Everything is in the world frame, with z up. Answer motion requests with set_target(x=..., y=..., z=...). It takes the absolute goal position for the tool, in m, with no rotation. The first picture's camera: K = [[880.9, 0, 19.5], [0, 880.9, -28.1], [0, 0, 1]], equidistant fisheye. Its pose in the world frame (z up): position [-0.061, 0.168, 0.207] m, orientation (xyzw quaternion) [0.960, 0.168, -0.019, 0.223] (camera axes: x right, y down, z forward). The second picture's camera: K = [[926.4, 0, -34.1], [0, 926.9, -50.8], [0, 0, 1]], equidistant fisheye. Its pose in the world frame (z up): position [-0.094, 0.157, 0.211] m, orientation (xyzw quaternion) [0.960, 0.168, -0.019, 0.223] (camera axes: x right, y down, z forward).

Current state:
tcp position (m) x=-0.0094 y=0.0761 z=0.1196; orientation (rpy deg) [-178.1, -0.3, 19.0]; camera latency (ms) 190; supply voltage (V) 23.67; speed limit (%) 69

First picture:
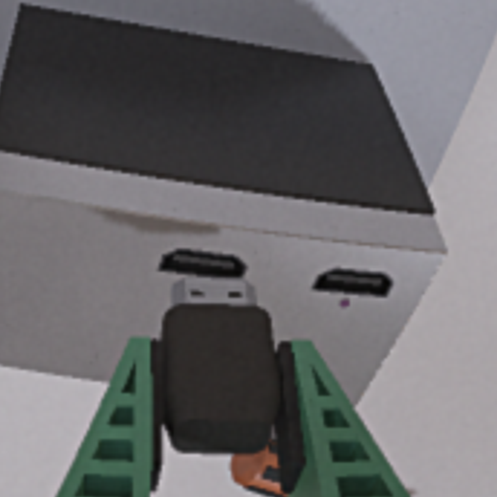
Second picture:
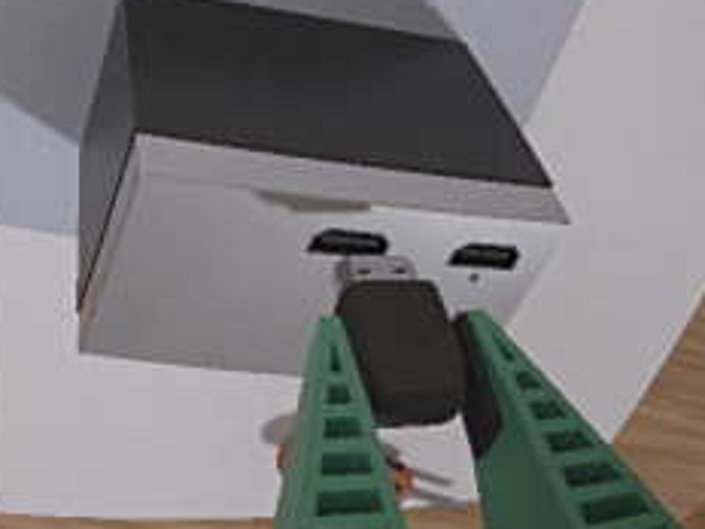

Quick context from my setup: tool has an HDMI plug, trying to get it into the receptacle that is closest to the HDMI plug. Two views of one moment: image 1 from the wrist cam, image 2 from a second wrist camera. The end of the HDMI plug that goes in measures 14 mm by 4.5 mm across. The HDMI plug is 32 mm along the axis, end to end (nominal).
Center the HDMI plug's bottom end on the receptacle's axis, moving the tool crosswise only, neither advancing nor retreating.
set_target(x=-0.0081, y=0.0713, z=0.1196)
